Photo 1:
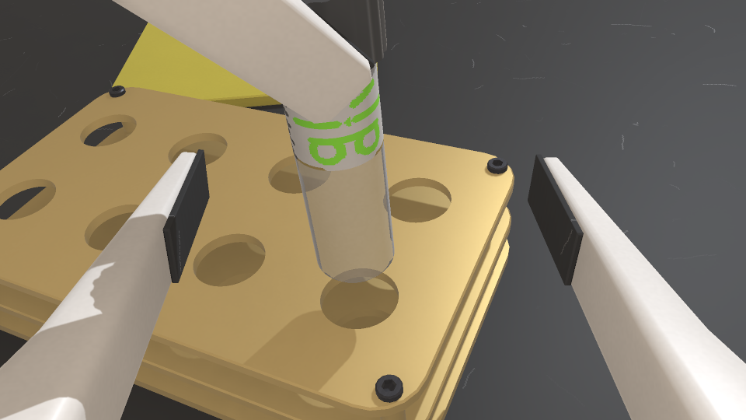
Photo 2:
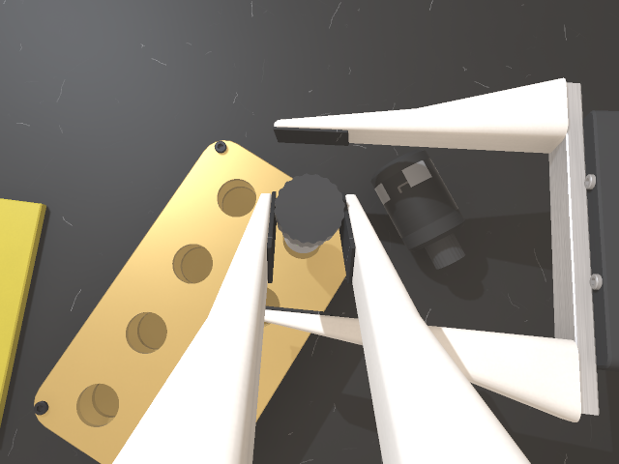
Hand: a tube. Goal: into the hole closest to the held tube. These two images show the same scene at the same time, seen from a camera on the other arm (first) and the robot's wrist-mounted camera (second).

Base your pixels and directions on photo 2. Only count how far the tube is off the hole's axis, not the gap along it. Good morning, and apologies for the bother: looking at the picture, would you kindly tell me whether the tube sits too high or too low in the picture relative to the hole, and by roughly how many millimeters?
Too high, by 1 mm
